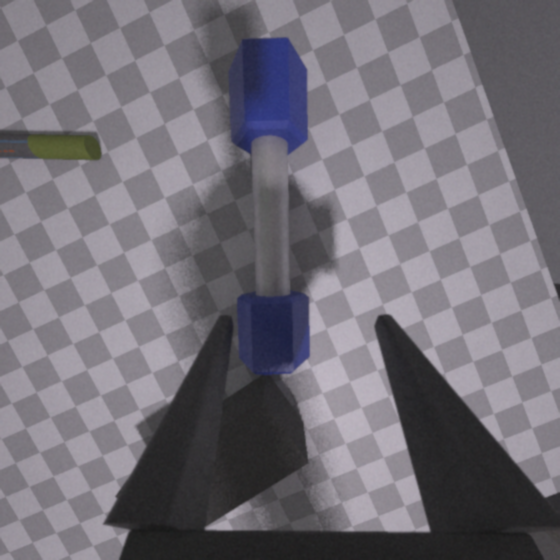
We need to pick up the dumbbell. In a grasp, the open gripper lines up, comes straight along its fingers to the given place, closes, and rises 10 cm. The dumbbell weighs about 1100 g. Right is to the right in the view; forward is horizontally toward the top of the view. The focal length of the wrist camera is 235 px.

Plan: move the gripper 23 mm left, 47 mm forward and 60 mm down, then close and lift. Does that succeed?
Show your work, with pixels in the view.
Open fingertips: (217, 236) and (313, 235)
Their height above the table: 13 mm
Way in: clear.
The fingers overlap it by 29 mm from their tips.
Width at the pads: 23 mm
Once gripped, the pads press on it head-on.
Weight: about 1100 g
Center of mass: (271, 221)
The pads can hold that.
Answer: Yes

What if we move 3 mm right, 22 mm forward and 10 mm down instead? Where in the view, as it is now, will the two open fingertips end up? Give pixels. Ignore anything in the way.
(241, 276) and (375, 275)

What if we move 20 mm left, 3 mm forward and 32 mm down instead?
(211, 303) and (322, 302)
